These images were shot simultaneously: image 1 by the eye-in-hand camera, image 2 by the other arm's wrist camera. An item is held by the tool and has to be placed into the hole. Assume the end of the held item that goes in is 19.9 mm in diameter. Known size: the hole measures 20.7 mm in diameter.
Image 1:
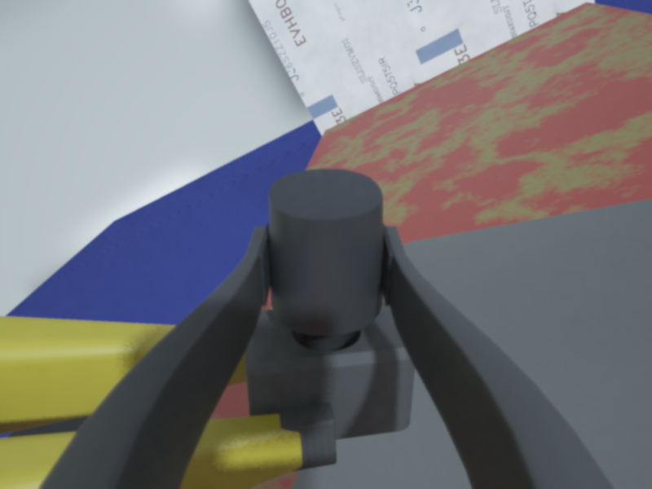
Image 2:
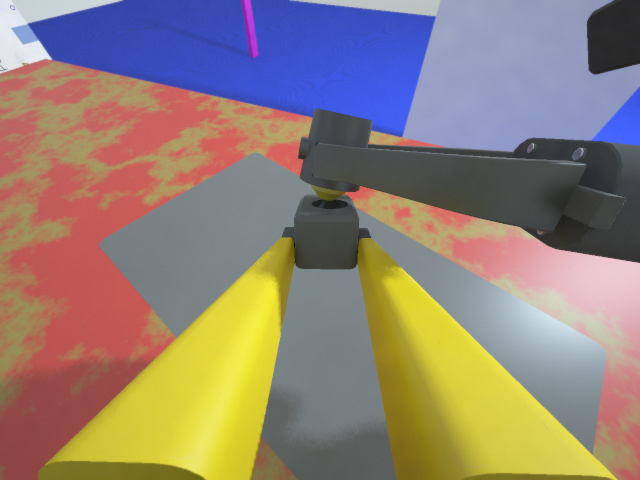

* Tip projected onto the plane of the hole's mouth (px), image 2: [326, 203]
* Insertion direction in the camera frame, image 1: [0.00, 0.93, 0.36]
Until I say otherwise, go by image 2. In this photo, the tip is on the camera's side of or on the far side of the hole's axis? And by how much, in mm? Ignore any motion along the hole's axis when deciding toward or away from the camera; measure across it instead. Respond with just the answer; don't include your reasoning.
0.2 mm to the far side
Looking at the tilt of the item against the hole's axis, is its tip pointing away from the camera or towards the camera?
Away
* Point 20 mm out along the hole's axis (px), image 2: [330, 166]
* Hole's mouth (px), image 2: [329, 203]
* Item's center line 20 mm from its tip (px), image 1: [325, 264]
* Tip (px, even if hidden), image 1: [326, 318]
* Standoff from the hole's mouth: 3.2 mm
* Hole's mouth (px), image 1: [326, 331]
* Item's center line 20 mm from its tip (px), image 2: [334, 161]
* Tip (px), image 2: [326, 198]
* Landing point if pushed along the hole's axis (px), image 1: [326, 327]
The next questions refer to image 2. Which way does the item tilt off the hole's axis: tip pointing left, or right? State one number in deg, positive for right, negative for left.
-11
